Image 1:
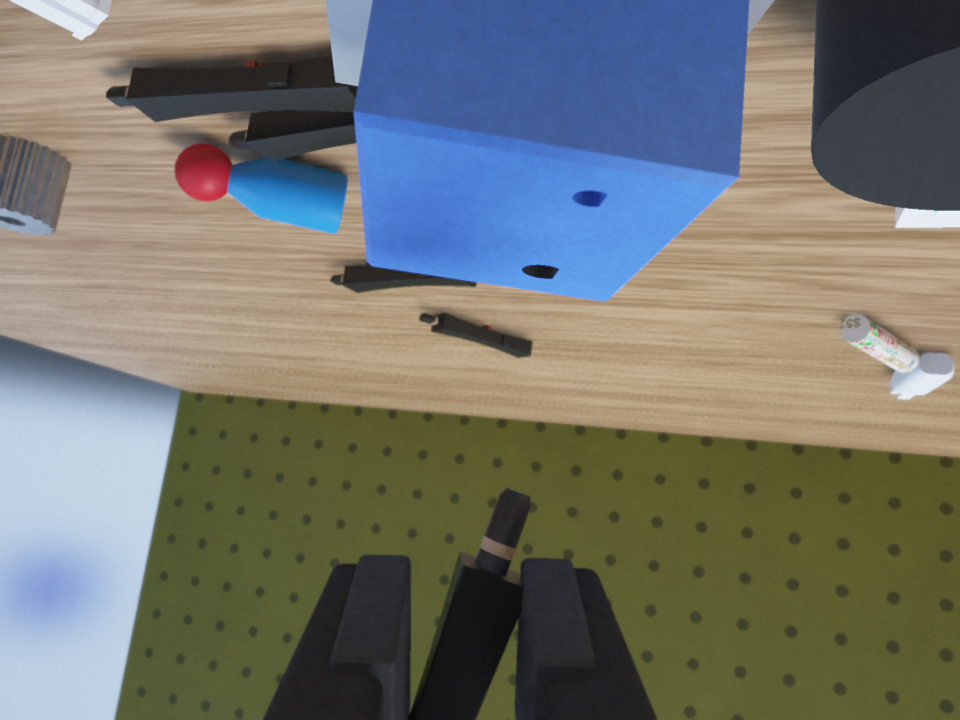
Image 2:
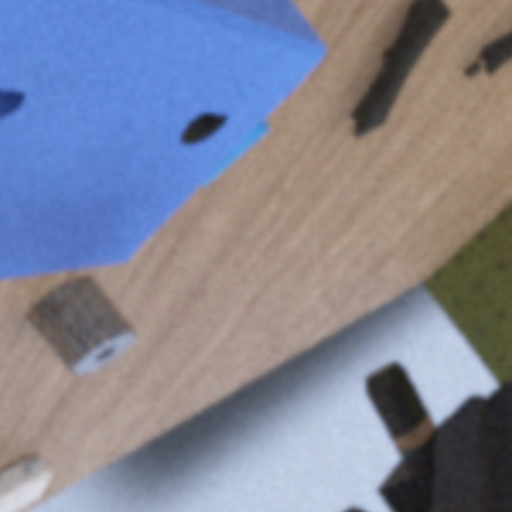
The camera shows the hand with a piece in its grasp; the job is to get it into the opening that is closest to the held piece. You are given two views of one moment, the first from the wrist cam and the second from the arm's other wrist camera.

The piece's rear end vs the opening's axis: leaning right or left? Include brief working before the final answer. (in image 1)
Tip at (520, 493)
20 mm back along its center line: (463, 652)
If it were straight, that would be at (502, 665)
The difference has a component of 39.9 px left
At about 8.48 px/mm, that's 39.9 / 8.48 = 4.7 mm
Its rear end leans asin(4.7 / 20) = 14° that way, so its tip points right
=> left

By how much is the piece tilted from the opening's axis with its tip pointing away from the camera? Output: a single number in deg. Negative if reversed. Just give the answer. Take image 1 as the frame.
-4

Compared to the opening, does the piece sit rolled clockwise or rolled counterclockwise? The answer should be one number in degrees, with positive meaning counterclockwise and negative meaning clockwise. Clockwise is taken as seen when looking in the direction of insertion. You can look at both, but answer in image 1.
2

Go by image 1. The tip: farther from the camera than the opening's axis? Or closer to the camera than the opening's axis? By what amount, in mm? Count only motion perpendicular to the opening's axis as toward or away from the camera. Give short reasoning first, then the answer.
Image 1: tip at (520, 493), opening at (543, 271)
Image 2: tip at (381, 369), opening at (205, 126)
Let g be the gap along the axis, d the offset away from image 1's camera, and s the offset to the right in image 1
s ≈ 0.3 mm
In image 1 it looks 26.9 mm out along the axis: 0.95 g + 0.32 d = 26.9
In image 2 it looks -0.7 mm across the axis (right is positive): 0.56 d + 0.83 s = -0.7
Solving: g = 28.9 mm, d = -1.7 mm
=> closer, 1.7 mm
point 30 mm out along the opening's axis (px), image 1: (517, 501)
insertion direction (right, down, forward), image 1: [0.12, -0.97, 0.20]
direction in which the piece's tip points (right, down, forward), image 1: [0.35, -0.93, 0.12]
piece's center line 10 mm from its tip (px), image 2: (429, 457)
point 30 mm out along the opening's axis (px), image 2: (394, 373)
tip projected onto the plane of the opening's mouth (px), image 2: (194, 125)
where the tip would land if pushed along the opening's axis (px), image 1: (545, 267)

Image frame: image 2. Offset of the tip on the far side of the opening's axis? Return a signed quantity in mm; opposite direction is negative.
-1.6

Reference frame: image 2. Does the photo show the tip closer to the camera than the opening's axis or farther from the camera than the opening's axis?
closer
